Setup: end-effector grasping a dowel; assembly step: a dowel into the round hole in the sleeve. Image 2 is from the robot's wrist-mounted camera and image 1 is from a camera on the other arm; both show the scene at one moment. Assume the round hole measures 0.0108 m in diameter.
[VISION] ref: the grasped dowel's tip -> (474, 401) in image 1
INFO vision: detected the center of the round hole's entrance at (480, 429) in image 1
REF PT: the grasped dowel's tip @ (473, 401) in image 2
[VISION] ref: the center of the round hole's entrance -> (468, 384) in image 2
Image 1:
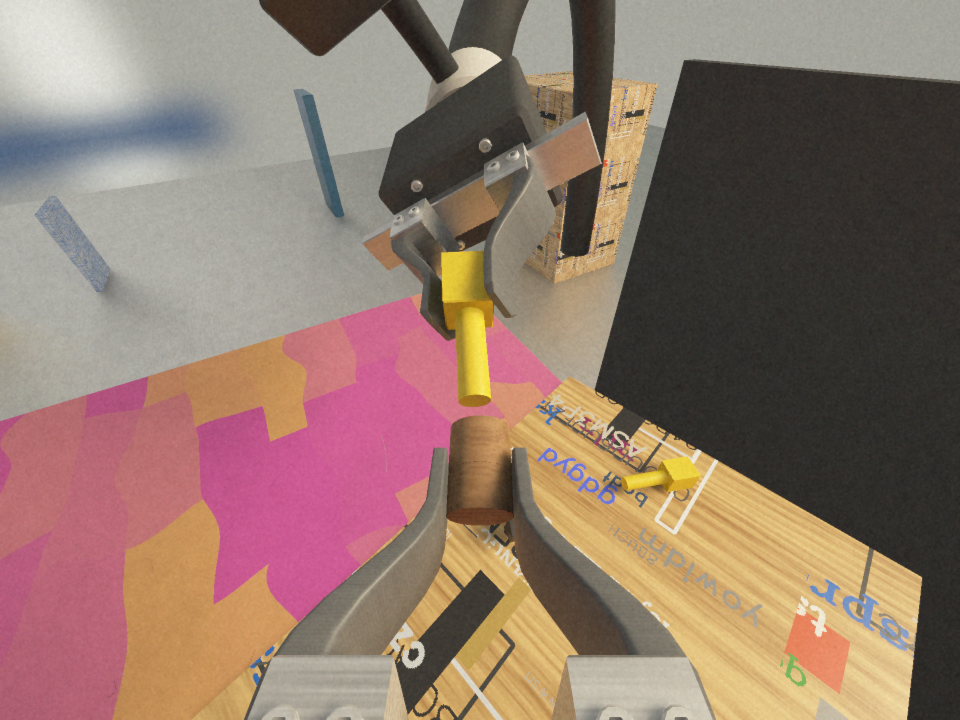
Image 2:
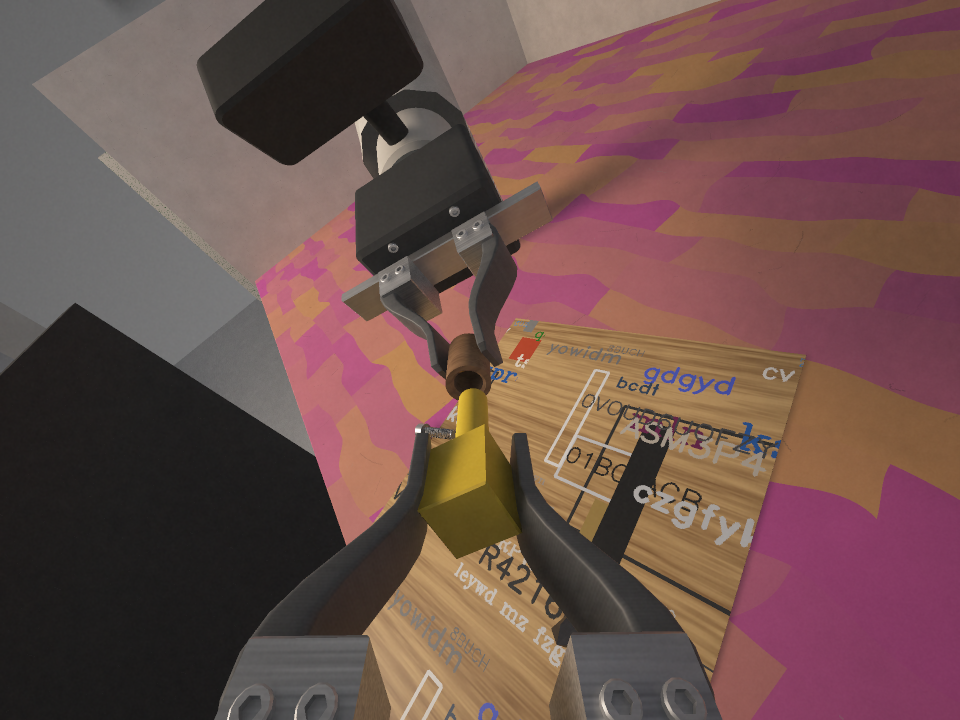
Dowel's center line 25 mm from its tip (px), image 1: (470, 331)
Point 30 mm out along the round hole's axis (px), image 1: (480, 347)
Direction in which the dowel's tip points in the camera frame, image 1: [0.07, 0.88, -0.47]
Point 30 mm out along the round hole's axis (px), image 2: (467, 443)
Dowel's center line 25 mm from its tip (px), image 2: (472, 444)
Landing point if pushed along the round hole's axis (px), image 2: (473, 384)
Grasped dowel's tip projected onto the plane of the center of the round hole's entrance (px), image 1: (474, 430)
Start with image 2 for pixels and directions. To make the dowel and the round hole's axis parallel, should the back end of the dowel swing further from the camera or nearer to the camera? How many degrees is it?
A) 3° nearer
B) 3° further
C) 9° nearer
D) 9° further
D
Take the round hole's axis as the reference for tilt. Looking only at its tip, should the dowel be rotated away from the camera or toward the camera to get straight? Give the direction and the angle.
Toward the camera, 9°
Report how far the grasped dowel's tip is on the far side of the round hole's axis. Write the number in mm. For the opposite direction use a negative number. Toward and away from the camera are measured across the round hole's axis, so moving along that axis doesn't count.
-0.1
